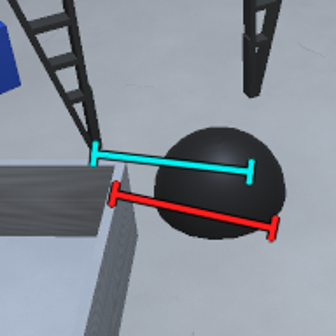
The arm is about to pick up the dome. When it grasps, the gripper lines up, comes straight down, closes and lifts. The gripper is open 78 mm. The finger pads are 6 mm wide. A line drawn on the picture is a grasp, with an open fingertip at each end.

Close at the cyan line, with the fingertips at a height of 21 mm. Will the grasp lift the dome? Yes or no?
No
